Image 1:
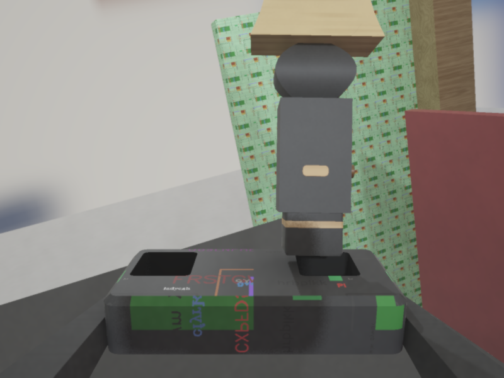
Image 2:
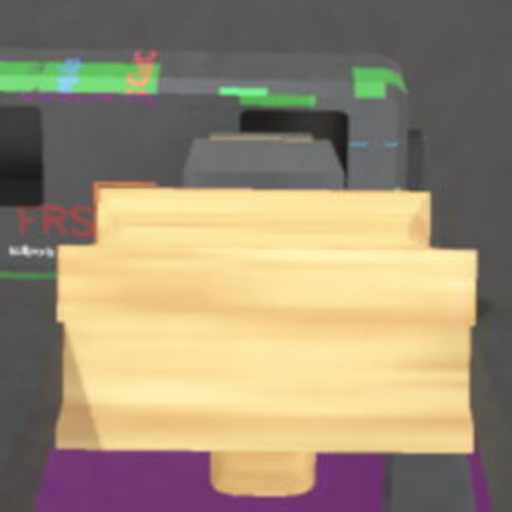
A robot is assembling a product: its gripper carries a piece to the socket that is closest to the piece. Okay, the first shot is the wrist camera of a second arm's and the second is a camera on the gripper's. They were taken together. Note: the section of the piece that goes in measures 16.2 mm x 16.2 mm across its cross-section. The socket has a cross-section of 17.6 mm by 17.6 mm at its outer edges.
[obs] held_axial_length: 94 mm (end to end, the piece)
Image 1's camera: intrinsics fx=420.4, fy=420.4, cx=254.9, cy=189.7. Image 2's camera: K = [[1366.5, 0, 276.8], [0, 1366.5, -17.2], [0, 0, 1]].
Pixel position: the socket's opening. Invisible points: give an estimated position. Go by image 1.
(325, 263)
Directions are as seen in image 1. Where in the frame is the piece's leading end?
(310, 251)
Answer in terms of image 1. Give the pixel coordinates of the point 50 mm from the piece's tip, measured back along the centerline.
(312, 85)
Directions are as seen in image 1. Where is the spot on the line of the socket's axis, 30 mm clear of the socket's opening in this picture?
(330, 166)
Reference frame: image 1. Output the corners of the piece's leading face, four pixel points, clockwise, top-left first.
(282, 248), (331, 248), (341, 256), (286, 255)
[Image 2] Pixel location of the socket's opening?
(293, 161)
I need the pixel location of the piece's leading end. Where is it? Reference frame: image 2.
(260, 183)
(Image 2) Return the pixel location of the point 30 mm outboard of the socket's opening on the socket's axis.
(295, 244)
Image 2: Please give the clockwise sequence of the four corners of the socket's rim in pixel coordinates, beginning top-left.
(239, 109), (349, 111), (346, 212), (238, 211)
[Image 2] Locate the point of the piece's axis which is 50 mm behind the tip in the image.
(263, 249)
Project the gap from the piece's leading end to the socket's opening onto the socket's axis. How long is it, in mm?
4.5 mm
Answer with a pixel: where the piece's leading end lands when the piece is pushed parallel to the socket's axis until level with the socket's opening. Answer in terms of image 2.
(261, 172)
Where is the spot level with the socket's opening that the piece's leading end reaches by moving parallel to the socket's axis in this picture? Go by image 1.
(309, 265)
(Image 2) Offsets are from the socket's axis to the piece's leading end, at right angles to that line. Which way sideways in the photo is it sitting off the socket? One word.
left
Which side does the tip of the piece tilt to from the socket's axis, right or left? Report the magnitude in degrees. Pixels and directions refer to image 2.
Left, 1.0 degrees
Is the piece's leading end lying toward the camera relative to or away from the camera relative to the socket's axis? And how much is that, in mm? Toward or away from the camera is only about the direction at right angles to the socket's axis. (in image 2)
Away, 1.9 mm
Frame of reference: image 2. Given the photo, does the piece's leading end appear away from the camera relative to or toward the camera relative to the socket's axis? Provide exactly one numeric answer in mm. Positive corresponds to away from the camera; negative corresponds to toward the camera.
1.9
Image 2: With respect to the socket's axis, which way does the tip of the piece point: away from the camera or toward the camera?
Away
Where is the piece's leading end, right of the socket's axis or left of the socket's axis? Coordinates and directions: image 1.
Left
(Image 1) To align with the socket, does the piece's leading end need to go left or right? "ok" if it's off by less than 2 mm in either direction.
Right
